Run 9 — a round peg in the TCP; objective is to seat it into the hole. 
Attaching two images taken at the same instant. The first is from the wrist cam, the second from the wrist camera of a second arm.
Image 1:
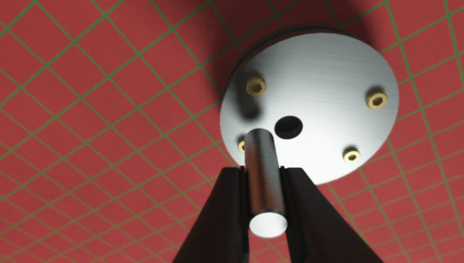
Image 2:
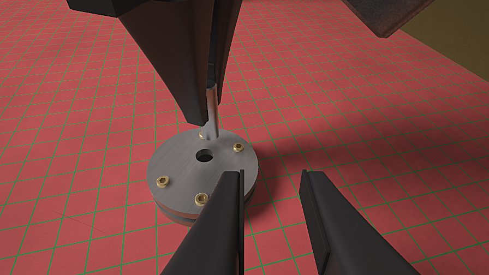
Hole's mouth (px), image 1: (288, 128)
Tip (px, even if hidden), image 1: (258, 139)
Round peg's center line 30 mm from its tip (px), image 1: (266, 206)
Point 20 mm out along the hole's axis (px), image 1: (299, 163)
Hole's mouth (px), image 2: (204, 155)
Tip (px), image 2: (210, 135)
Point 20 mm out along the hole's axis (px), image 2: (201, 130)
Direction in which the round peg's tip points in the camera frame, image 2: [-0.03, 0.72, 0.69]
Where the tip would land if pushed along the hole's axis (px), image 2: (211, 142)
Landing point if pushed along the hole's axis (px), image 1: (257, 129)

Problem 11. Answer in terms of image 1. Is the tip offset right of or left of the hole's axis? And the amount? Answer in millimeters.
Left, 11.1 mm

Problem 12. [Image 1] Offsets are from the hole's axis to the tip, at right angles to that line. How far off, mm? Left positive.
11.1 mm
